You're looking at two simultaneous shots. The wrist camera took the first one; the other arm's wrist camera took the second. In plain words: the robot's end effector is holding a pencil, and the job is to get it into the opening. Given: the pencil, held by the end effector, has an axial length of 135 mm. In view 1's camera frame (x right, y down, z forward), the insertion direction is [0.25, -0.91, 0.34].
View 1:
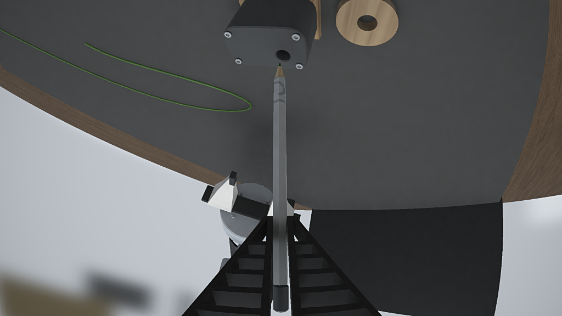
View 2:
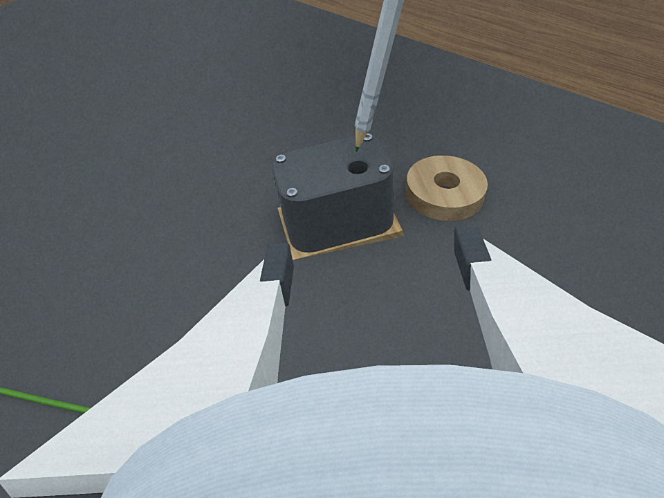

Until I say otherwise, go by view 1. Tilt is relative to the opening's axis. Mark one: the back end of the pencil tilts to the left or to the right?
right
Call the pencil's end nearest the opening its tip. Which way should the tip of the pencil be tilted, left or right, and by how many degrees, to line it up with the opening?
Right, 15 degrees
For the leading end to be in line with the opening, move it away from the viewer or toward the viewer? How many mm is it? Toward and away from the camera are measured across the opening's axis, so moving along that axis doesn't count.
Away, 1.2 mm
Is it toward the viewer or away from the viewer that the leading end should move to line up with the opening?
Away
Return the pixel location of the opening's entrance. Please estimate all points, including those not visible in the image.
(282, 56)
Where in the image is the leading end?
(279, 63)
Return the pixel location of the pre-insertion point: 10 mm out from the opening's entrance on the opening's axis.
(278, 67)
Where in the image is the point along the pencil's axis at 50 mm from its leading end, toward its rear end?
(279, 137)
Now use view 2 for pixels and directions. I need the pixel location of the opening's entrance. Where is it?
(357, 166)
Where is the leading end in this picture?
(356, 151)
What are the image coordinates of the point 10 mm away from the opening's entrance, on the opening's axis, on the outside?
(356, 148)
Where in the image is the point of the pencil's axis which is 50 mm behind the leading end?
(382, 46)
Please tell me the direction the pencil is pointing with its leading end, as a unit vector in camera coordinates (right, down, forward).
[-0.16, 0.67, 0.73]
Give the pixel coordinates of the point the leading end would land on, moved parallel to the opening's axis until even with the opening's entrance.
(357, 164)
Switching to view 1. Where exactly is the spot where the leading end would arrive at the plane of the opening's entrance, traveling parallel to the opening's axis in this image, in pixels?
(282, 54)
